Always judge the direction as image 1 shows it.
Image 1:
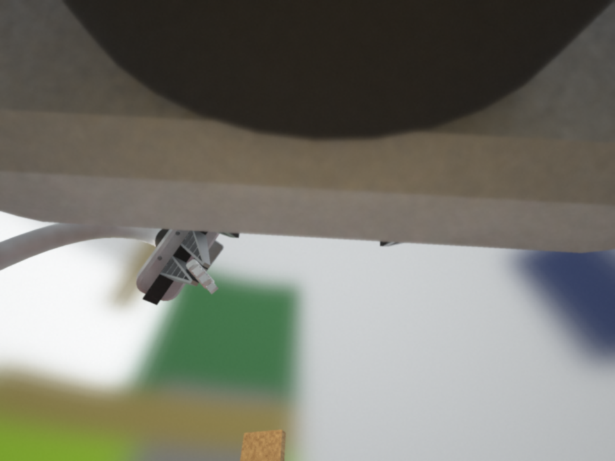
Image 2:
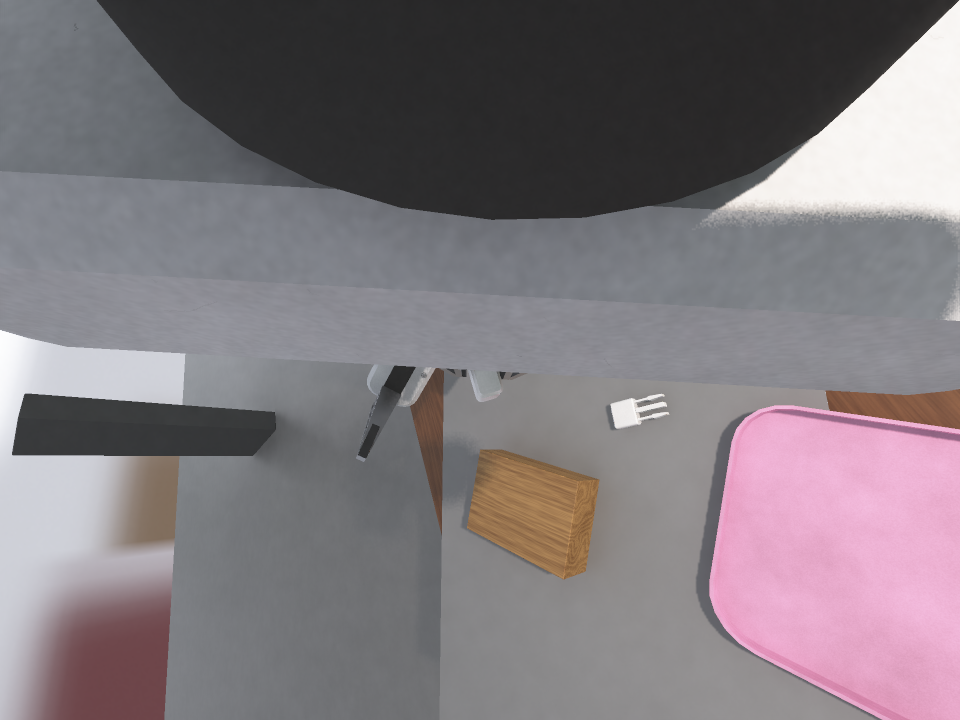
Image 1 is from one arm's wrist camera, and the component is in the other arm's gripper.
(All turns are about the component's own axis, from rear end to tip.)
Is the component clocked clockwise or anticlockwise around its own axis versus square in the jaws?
clockwise
